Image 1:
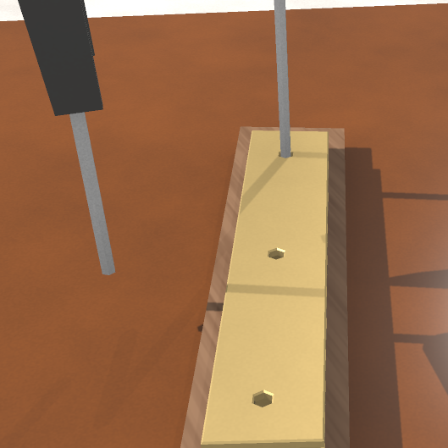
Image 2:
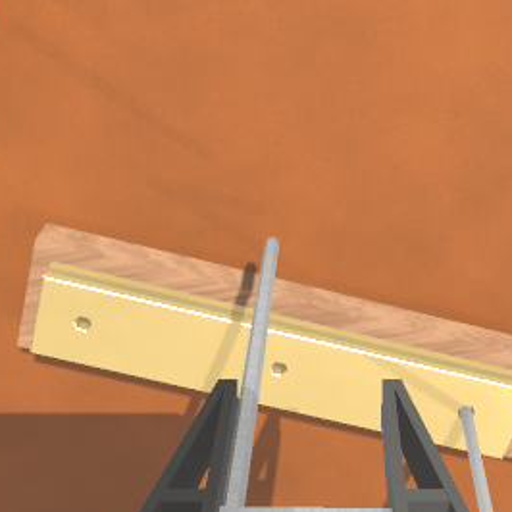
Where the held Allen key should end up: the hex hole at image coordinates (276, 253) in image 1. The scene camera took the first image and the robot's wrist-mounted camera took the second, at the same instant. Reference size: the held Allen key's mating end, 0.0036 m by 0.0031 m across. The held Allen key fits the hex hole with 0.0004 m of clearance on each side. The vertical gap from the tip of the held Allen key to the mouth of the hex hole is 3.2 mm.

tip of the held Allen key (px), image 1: [108, 271]
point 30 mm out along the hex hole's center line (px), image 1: [271, 157]
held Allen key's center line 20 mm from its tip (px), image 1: [95, 205]
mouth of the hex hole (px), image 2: [278, 369]
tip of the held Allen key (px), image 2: [272, 242]
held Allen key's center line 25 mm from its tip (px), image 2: [261, 314]
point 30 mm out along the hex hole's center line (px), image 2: [268, 471]
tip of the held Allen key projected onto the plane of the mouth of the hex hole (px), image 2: [273, 234]
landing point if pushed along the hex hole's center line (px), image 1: [110, 281]

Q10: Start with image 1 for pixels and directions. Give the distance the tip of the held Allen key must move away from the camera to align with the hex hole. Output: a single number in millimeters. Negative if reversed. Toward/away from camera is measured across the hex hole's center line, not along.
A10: 3.6

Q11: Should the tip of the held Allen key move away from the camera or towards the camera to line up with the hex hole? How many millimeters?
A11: away, 3.6 mm

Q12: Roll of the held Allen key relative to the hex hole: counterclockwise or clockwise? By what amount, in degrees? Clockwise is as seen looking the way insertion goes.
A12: Unclear from this view: somewhere between 12 degrees counterclockwise and 41 degrees counterclockwise. I'd look again from closer, or from another side.
